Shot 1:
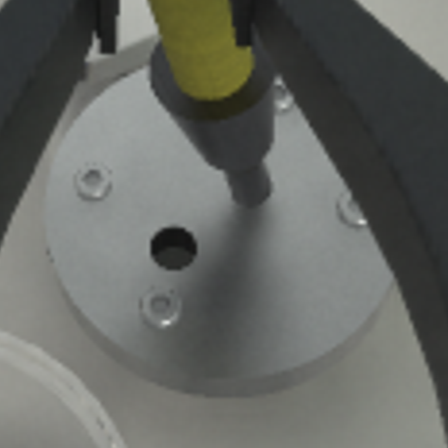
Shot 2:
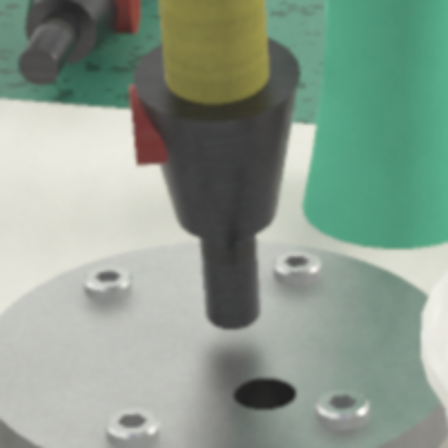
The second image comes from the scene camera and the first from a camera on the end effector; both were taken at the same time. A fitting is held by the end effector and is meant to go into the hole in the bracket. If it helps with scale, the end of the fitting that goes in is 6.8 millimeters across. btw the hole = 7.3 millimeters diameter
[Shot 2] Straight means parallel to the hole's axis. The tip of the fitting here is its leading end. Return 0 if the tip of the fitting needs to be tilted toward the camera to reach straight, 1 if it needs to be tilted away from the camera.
0
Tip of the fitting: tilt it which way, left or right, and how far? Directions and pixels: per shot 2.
1.7° to the left
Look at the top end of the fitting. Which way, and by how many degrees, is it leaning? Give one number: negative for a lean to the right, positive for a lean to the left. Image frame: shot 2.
+1.7°
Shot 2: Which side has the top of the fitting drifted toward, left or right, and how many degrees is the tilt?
Left, 1.7°
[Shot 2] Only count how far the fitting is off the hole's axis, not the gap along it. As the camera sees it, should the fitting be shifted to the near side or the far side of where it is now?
the near side
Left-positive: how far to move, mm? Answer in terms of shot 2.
-3.5 mm
